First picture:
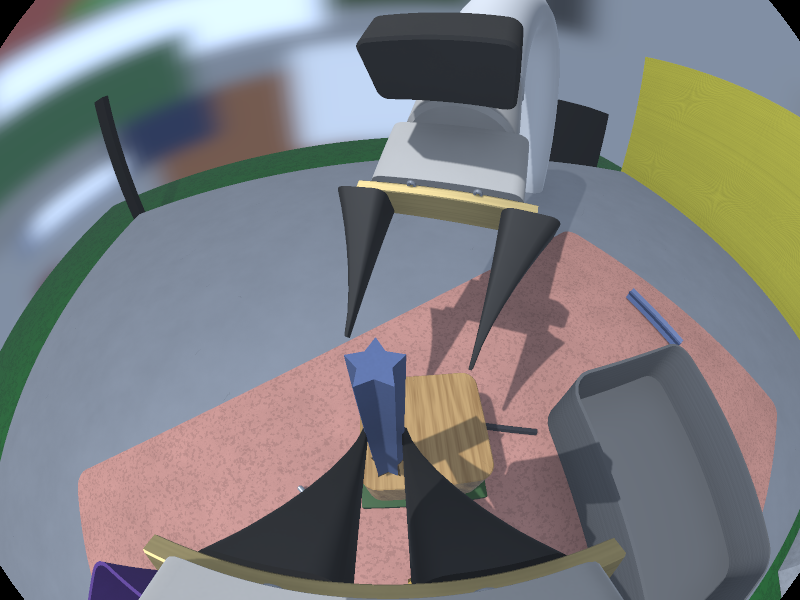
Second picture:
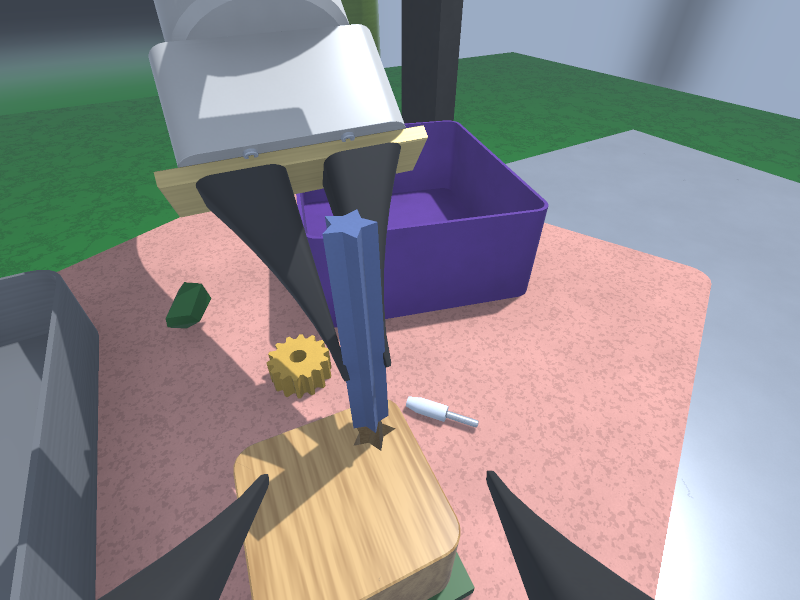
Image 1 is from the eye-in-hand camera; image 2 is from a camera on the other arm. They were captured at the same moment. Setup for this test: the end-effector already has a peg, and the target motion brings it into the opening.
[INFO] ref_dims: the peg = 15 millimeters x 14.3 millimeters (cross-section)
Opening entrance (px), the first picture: (388, 462)
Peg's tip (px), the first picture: (388, 463)
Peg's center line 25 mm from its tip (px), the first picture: (386, 449)
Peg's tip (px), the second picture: (369, 417)
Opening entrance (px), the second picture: (372, 431)
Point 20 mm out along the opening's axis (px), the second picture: (369, 402)
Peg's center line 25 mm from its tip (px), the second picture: (365, 378)
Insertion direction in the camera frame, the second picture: [-0.01, 0.77, 0.64]
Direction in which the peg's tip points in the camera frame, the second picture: [0.01, 0.76, 0.65]
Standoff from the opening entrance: 6.6 mm
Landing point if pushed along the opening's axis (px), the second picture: (370, 426)
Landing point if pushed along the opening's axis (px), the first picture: (388, 466)
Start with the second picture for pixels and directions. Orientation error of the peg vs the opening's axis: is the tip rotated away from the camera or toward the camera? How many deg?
0°
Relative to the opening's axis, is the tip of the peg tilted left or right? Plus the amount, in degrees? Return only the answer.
Right, 1°
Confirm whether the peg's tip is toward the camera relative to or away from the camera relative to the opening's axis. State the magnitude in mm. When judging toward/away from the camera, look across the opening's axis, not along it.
Away, 2.4 mm
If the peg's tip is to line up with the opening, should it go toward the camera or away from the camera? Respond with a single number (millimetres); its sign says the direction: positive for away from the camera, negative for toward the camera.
-2.4
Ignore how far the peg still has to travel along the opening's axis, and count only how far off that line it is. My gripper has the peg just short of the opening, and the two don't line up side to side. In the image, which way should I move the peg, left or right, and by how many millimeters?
Right, 0.7 mm
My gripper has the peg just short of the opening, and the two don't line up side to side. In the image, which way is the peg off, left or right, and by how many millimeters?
Left, 0.7 mm
